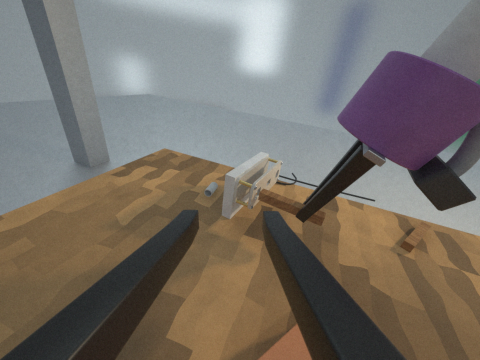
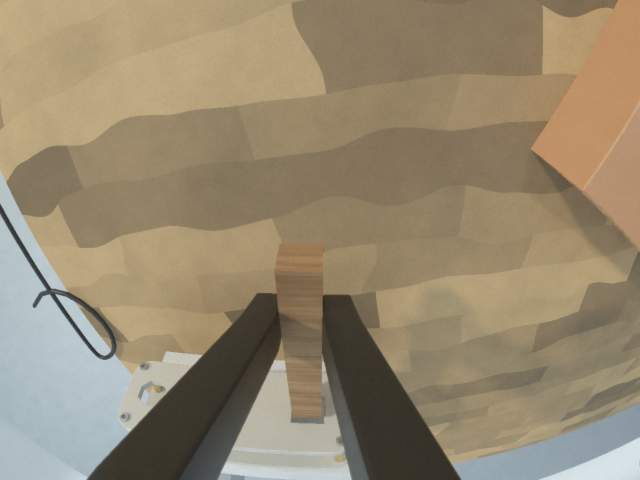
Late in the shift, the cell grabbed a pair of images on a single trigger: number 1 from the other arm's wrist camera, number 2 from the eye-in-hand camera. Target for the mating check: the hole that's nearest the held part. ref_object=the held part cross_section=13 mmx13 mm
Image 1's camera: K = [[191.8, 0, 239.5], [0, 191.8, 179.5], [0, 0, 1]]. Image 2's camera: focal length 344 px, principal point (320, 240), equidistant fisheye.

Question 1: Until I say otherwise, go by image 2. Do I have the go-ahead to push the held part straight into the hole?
Yes. It's lined up and straight, so guide it straight in.
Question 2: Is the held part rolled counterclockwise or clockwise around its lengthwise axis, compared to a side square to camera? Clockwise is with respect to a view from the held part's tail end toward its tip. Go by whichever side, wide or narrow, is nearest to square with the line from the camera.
clockwise
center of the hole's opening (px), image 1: (257, 193)
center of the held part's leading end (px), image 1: (260, 194)
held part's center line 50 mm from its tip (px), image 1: (294, 207)
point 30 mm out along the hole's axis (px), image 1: (277, 201)
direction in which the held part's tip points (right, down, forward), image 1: [-0.86, -0.34, 0.39]
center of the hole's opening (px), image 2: (308, 408)
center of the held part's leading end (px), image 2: (307, 405)
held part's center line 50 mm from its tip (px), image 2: (303, 341)
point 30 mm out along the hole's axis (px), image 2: (306, 376)
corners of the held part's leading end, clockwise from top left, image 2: (294, 393), (321, 394), (321, 418), (292, 417)
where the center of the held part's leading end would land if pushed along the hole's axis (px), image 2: (307, 409)
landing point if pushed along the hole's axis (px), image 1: (258, 193)
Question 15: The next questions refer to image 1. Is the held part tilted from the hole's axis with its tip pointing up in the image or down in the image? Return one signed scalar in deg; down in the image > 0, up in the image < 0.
0
